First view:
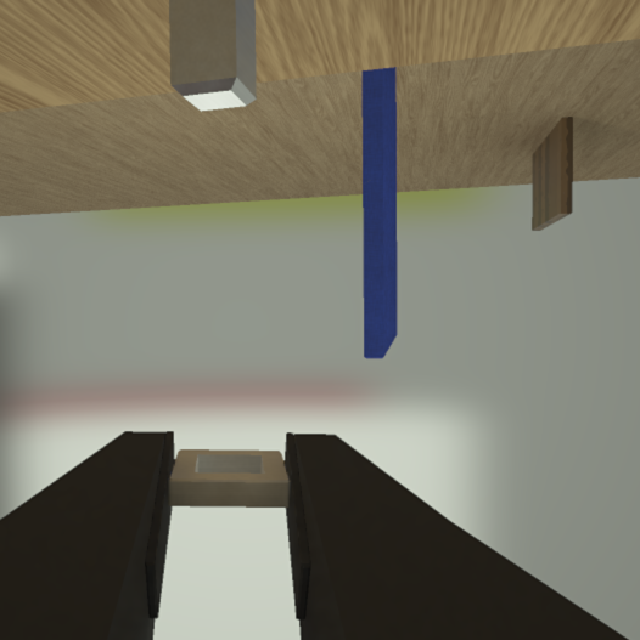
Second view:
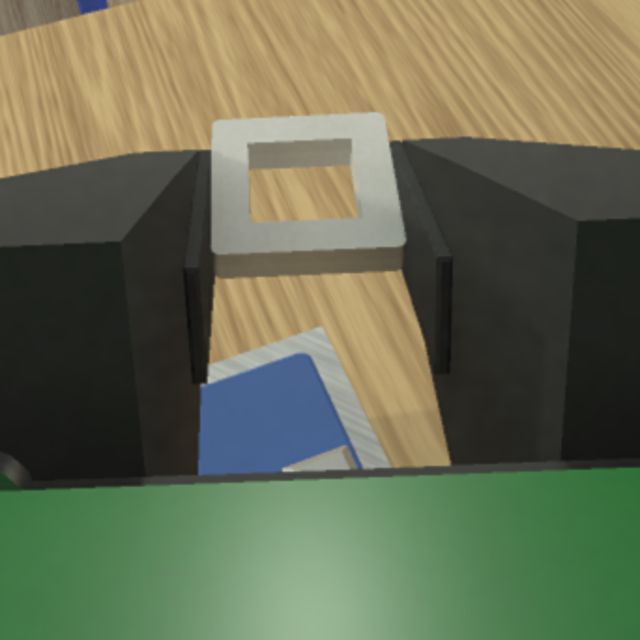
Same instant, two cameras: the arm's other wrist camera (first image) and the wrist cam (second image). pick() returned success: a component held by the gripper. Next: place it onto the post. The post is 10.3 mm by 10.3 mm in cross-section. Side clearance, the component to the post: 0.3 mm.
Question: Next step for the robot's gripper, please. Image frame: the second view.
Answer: Turn the component 18° anticlockwise, as seen from its tail end. Shift the component 1.4 mm to the right and 3.4 mm toward the viewer. Then slide it straight on.
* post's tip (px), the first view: [215, 101]
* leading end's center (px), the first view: [229, 463]
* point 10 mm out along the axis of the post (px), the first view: [216, 167]
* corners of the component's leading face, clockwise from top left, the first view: [178, 448], [281, 450], [290, 480], [167, 479]
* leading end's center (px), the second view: [303, 205]
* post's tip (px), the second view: [327, 483]
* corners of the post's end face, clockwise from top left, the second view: [293, 469], [341, 451], [363, 498], [313, 517]
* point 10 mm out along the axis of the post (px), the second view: [326, 450]
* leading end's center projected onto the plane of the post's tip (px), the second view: [317, 461]
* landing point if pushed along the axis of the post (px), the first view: [223, 108]
